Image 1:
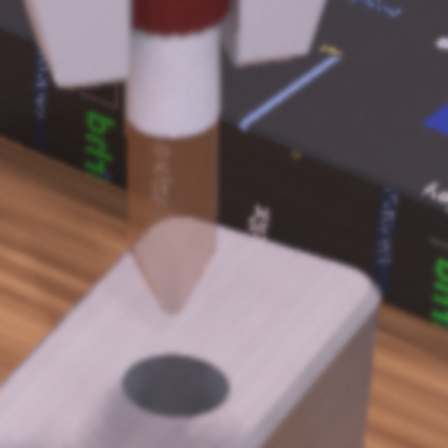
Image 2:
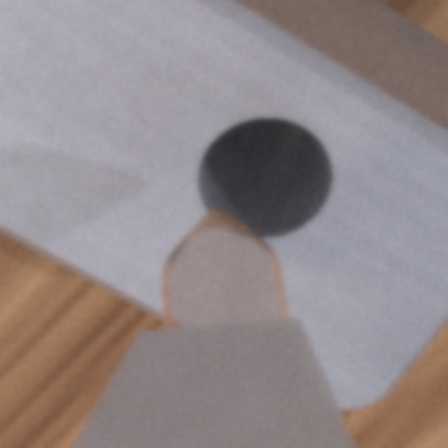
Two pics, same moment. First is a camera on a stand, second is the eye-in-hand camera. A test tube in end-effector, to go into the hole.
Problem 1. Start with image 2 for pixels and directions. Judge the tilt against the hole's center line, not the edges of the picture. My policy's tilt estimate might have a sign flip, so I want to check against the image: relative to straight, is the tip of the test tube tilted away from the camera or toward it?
The tip is tilted toward the camera.

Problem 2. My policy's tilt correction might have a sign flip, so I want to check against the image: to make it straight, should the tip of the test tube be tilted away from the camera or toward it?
The tip should be tilted away from the camera.

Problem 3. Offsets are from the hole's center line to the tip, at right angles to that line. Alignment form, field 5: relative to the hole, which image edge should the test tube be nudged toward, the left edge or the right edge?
Right edge

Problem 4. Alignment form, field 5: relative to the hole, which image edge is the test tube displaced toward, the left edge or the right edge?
Left edge
